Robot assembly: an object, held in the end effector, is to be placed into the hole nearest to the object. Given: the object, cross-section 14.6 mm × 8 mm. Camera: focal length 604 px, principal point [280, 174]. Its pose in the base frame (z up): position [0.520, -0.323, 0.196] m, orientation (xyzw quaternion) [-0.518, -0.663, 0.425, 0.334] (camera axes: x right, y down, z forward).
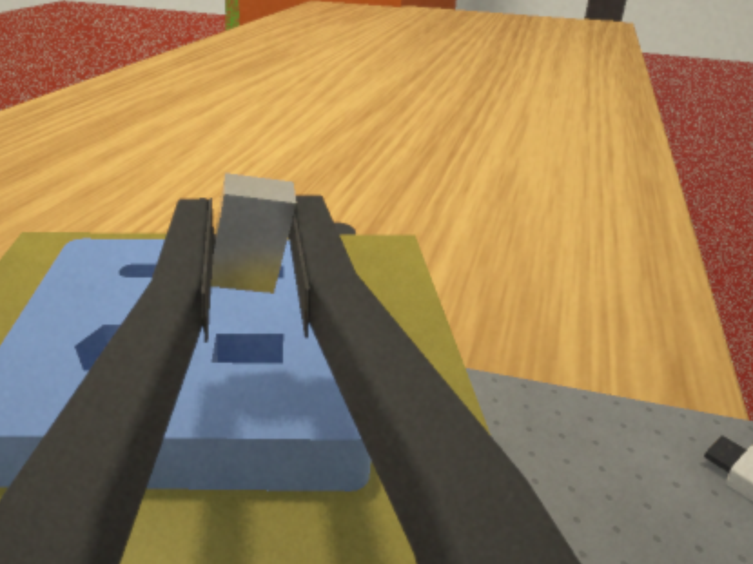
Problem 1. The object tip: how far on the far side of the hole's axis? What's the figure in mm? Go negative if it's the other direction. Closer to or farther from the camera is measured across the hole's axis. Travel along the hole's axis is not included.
-8.1
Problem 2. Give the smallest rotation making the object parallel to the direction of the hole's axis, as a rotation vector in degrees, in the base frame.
[12, -3, 0]
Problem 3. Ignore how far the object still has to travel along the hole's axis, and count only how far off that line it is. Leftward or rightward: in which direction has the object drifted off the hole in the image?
Leftward
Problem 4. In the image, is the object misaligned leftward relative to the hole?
Yes
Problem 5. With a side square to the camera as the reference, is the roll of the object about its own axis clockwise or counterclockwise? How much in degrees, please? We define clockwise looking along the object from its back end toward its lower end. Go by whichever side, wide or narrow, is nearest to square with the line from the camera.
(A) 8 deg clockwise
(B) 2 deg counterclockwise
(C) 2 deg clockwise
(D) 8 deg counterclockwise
D
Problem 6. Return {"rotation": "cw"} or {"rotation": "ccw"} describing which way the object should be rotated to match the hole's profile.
{"rotation": "cw"}
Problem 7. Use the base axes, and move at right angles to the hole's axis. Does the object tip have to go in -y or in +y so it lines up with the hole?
-y
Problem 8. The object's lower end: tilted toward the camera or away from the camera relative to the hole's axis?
Away
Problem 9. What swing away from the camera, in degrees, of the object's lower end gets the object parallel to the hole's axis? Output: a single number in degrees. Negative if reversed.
-7
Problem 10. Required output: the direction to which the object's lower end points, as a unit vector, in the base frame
[-0.06, -0.21, -0.98]
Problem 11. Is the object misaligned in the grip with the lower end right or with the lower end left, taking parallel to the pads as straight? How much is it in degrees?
10 deg left
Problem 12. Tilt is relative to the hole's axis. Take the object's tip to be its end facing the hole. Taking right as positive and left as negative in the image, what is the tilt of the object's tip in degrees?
-10°
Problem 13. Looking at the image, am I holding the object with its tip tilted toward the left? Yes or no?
Yes
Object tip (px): [241, 278]
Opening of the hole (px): [248, 347]
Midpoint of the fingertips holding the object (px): [251, 217]
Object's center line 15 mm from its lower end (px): [252, 224]
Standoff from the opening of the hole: 26.9 mm
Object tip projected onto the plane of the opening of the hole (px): [243, 370]
